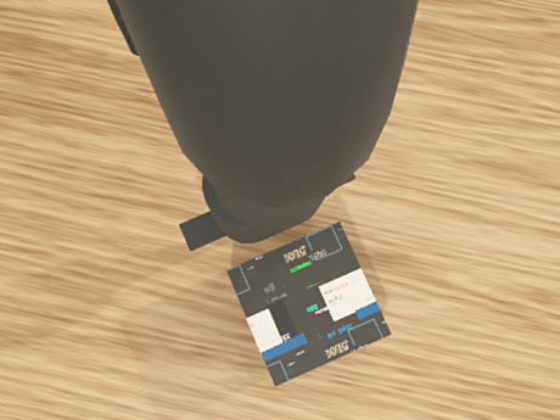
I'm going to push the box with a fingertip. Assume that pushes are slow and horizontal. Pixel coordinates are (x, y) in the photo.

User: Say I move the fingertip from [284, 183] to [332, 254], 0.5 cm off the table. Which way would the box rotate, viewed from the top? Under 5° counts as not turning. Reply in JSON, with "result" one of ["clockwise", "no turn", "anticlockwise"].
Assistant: {"result": "clockwise"}
